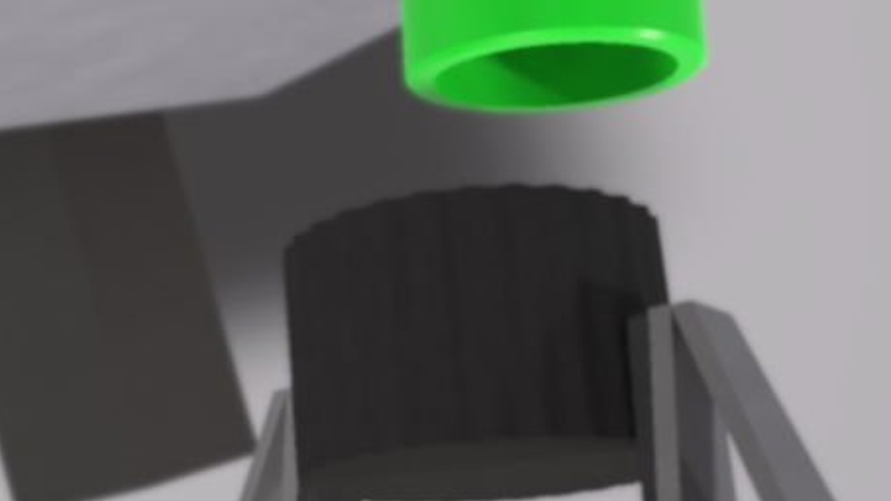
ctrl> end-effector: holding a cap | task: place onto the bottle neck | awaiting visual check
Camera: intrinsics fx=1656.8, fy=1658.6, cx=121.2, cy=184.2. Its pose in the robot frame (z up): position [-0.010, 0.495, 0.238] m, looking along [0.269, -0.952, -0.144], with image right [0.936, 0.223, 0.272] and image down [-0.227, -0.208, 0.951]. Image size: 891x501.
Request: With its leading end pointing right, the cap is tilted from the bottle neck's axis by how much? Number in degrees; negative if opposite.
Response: -3
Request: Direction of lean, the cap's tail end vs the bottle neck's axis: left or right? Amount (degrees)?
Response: right, 3°
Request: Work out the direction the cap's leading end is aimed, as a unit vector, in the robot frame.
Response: [0.28, -0.13, -0.95]
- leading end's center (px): [466, 245]
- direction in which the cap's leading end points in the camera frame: [-0.03, -0.94, 0.34]
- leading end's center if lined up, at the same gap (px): [564, 229]
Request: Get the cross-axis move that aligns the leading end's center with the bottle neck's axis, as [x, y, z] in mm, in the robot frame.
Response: [4.5, 8.3, 1.2]
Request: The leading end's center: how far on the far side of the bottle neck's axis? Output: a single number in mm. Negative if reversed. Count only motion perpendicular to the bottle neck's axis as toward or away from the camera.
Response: 5
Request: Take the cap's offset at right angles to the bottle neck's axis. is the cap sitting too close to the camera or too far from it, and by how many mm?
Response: too far from the camera, 5 mm
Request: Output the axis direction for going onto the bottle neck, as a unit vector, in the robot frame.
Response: [0.27, 0.00, -0.96]
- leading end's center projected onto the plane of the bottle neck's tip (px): [458, 100]
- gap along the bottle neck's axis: 13 mm
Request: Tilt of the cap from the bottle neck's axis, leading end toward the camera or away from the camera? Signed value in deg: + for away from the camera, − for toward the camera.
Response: 7
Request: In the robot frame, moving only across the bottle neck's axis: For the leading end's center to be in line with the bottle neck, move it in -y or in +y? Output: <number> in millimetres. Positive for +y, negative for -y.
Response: 8
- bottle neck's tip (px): [553, 76]
